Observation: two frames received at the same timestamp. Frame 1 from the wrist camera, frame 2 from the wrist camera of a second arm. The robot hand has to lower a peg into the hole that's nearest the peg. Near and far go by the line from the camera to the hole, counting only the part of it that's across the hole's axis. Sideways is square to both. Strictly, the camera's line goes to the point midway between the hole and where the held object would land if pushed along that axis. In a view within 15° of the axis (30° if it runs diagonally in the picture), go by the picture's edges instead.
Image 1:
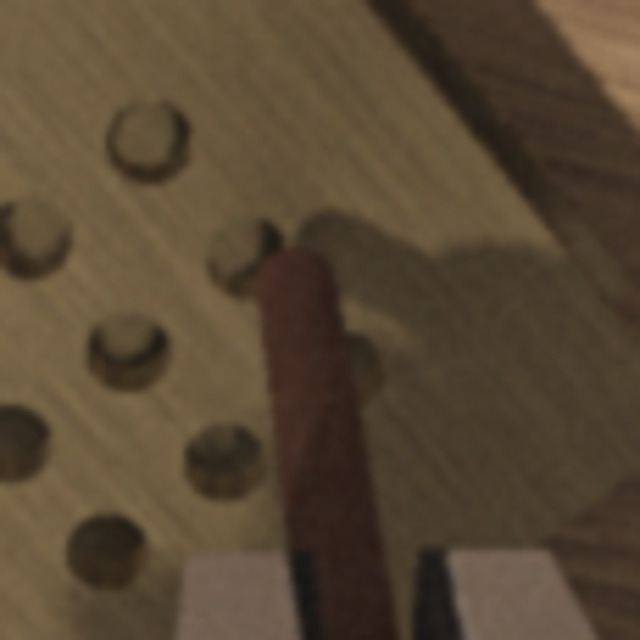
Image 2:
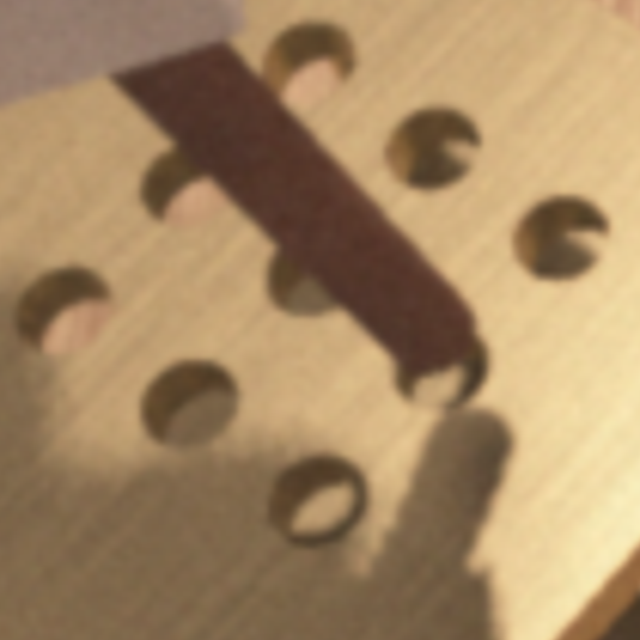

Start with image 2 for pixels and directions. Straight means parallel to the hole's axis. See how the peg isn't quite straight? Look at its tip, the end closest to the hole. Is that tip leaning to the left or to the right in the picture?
Right

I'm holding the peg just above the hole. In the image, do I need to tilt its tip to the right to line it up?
No

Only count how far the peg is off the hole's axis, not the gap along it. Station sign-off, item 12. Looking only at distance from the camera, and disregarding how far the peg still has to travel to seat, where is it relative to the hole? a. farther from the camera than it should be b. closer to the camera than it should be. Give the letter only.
b
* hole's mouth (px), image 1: (248, 258)
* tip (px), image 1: (296, 283)
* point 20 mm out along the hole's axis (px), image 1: (263, 370)
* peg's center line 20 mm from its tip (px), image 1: (321, 448)
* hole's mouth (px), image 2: (441, 366)
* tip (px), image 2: (432, 333)
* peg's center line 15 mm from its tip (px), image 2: (318, 214)
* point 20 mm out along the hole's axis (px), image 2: (344, 196)
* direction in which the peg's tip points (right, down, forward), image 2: [0.18, 0.40, 0.90]
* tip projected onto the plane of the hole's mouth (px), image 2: (470, 401)
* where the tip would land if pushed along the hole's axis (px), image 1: (288, 239)

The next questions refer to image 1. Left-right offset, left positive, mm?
-2.7 mm

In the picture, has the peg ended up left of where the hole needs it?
No
